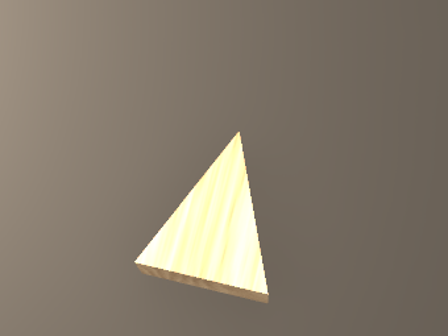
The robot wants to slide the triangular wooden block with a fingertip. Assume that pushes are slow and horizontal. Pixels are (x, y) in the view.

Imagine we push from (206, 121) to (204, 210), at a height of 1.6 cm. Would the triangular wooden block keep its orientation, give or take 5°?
No
